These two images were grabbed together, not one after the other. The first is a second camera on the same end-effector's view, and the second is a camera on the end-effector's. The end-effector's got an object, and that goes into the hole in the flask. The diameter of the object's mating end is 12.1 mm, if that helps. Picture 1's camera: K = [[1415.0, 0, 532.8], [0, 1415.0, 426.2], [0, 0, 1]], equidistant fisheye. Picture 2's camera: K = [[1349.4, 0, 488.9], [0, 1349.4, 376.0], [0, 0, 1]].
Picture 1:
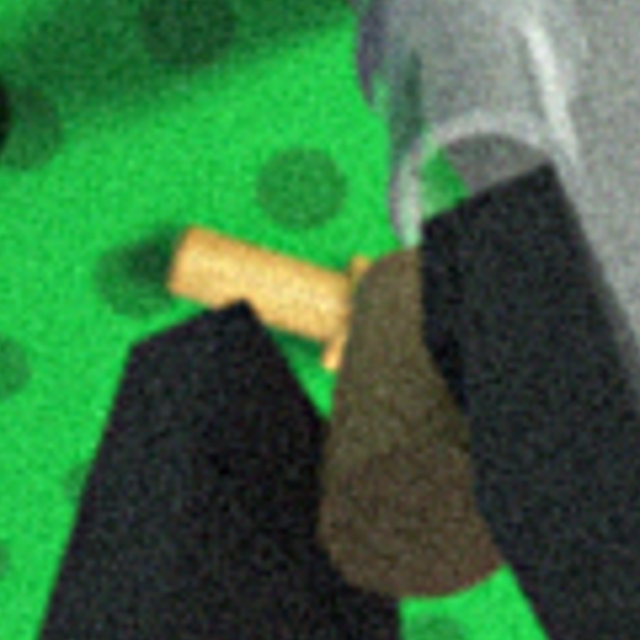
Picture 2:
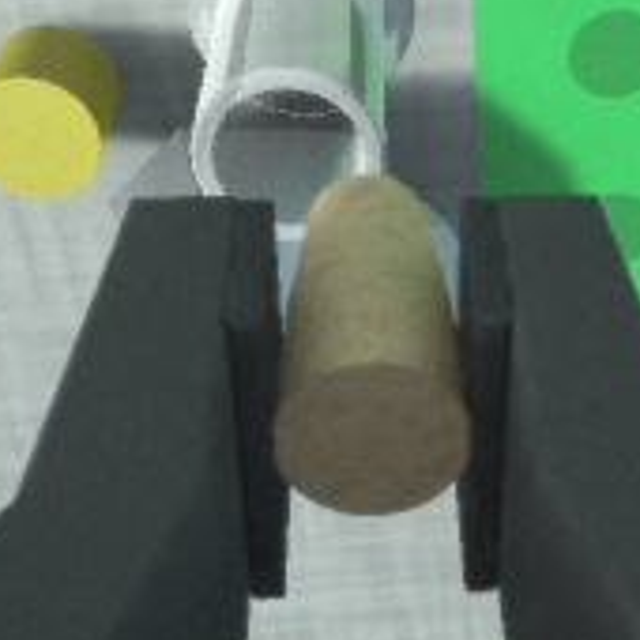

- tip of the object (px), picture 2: [367, 227]
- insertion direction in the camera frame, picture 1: [-0.09, -0.60, 0.79]
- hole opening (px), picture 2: [288, 159]
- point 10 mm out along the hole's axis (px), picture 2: [283, 219]
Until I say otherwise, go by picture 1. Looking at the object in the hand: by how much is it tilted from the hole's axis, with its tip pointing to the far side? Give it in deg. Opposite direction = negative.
0
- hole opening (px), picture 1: [486, 203]
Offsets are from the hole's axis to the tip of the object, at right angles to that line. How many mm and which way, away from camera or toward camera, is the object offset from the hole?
2.1 mm away from the camera.
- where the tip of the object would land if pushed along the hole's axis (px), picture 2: [367, 162]
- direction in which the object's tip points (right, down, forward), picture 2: [-0.08, -0.61, 0.79]
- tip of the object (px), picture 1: [414, 298]
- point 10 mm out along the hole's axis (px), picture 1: [494, 264]
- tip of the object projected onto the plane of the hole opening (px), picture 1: [412, 231]
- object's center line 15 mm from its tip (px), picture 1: [417, 414]
